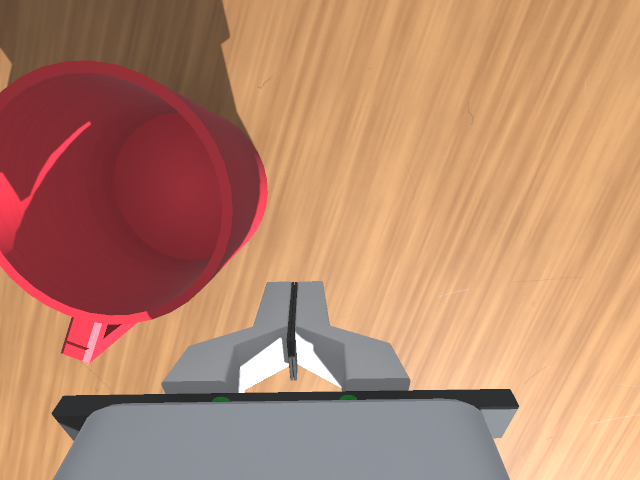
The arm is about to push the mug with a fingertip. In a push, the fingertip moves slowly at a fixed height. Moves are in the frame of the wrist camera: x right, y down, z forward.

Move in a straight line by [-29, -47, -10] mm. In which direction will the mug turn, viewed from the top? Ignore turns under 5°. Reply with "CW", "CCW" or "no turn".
CCW

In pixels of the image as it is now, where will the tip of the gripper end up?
[216, 182]
